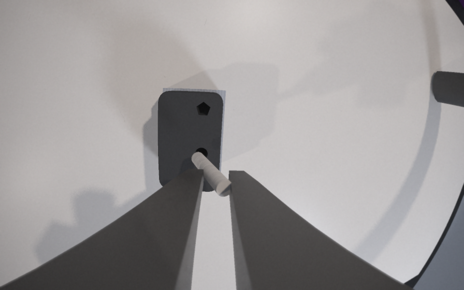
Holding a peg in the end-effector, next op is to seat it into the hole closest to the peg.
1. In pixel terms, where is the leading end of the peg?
(197, 158)
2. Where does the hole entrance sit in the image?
(201, 153)
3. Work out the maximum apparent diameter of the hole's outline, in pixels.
13
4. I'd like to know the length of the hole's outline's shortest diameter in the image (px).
12
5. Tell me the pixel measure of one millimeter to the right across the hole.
1.6
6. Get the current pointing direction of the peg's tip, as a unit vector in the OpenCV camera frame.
[-0.40, -0.24, 0.88]
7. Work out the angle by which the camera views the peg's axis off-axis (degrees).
23
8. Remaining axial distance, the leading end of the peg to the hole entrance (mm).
12.4 mm
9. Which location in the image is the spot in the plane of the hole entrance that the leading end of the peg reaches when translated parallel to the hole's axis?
(199, 152)
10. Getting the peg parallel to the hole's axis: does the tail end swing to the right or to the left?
left
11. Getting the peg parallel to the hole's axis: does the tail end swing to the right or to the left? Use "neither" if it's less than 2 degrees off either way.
left
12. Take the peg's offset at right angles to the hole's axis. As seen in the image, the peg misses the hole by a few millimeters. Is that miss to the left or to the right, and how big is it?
To the left, 1.4 mm
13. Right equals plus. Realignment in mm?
1.4 mm
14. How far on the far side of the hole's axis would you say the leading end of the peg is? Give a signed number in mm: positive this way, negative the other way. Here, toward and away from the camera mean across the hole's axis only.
-0.8
